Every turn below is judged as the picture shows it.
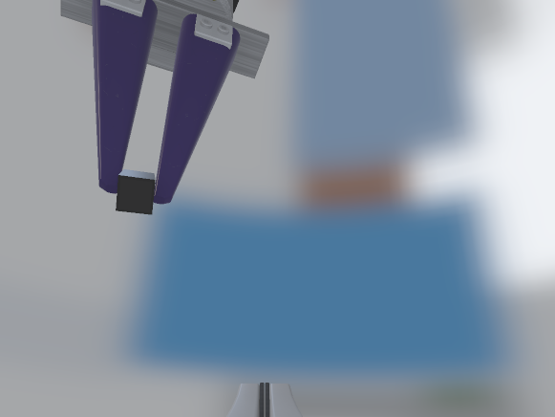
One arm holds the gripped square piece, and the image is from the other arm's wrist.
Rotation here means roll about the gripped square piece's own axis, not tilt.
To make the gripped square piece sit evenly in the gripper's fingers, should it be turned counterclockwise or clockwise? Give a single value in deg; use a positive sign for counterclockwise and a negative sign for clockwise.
-6
